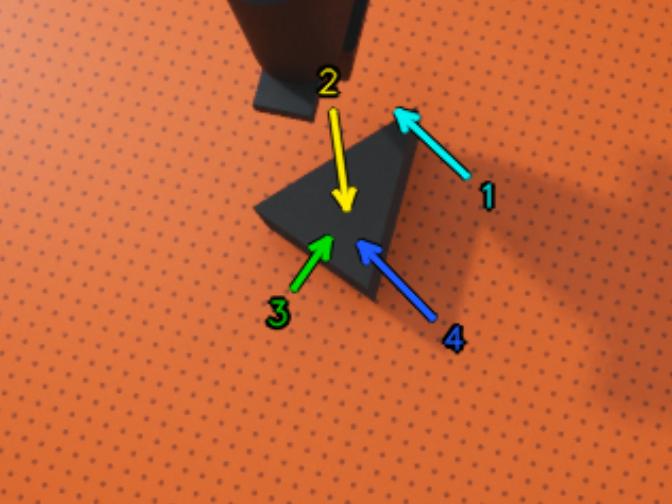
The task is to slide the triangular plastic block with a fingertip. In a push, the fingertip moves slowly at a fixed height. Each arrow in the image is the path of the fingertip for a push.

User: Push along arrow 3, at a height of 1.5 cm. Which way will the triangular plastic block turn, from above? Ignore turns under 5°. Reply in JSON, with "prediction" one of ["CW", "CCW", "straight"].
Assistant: {"prediction": "straight"}
